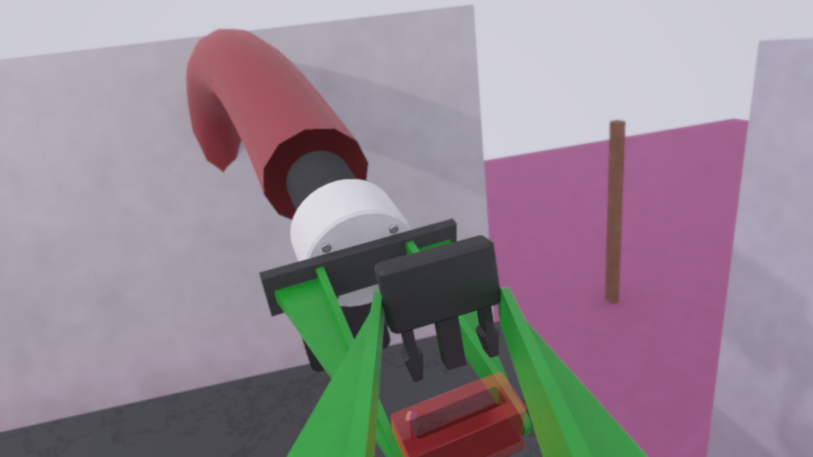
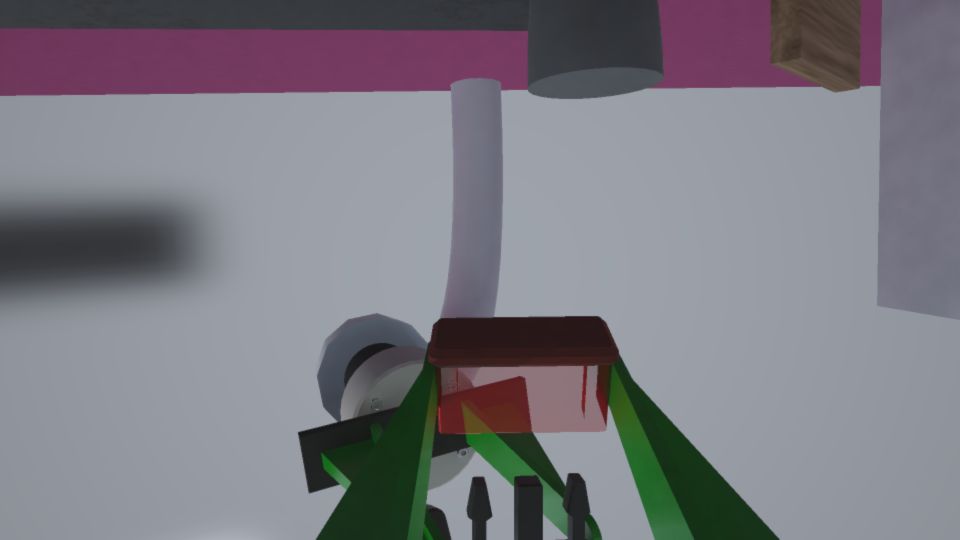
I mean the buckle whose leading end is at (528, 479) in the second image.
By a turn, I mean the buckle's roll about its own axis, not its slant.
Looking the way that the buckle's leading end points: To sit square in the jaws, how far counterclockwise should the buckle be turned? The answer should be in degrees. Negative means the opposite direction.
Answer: -14
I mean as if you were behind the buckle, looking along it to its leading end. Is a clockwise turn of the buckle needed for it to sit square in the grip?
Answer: yes
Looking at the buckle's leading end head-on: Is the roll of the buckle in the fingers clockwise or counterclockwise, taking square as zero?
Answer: clockwise
